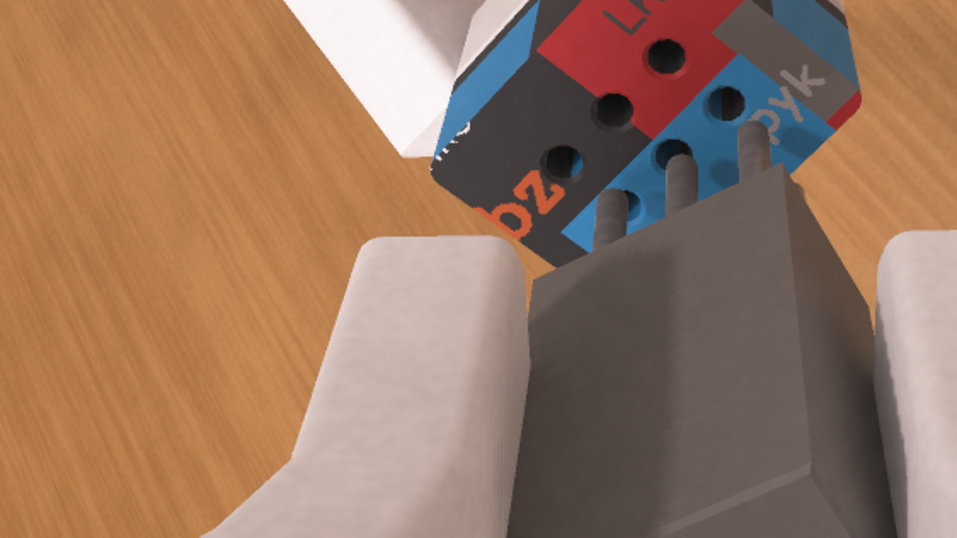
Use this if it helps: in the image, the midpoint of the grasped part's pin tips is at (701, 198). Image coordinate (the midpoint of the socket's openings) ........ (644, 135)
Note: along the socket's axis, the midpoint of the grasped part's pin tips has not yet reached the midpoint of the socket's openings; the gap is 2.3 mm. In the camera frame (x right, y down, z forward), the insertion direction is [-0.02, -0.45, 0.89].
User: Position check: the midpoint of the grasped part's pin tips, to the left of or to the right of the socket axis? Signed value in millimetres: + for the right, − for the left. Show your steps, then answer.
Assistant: Leading end at (701, 198), socket at (644, 135)
Gap along the axis ≈ 2.3 mm
Pushed straight in, it lands at (701, 180)
Its miss has a component of 57.7 px to the right
Scale that way ≈ 15.41 px/mm
Offset = 57.7 / 15.41 = 3.7 mm
So: 3.7
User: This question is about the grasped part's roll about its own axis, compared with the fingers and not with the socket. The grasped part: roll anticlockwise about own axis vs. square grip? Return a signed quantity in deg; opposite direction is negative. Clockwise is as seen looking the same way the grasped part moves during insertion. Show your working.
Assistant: Across its leading end, its midline runs from (623, 235) to (781, 160)
Square in the fingers, that would run from (611, 199) to (791, 197)
So it's rolled about 28° anticlockwise
So: 28
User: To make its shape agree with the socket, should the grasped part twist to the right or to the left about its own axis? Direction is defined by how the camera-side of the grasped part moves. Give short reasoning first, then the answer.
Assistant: Across its leading end, its midline runs from (623, 235) to (781, 160)
Matched to the socket, that would run from (642, 255) to (762, 138)
So it's rolled about 20° to the right
So: Left
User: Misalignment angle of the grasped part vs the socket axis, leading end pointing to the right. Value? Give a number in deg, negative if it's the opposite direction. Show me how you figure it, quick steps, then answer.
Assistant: Leading end at (701, 198)
30 mm back along its center line: (704, 519)
If it were straight, that would be at (704, 519)
The difference has a component of 0.0 px to the left
At about 20.8 px/mm, that's 0.0 / 20.8 = 0.0 mm
Its tail end leans asin(0.0 / 30) = 0° that way
So: 0
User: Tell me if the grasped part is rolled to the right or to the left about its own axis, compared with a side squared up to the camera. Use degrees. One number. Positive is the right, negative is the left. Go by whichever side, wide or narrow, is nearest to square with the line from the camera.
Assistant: -28
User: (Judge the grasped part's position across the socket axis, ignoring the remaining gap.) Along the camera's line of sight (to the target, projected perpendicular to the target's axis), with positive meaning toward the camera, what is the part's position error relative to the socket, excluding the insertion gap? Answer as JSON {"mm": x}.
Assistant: {"mm": -3.3}
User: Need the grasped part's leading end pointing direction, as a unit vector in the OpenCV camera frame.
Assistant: [-0.02, -0.45, 0.89]
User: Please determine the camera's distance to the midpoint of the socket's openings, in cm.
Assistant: 10.7 cm
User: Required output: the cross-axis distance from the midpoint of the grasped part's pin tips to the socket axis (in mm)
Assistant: 5.0 mm
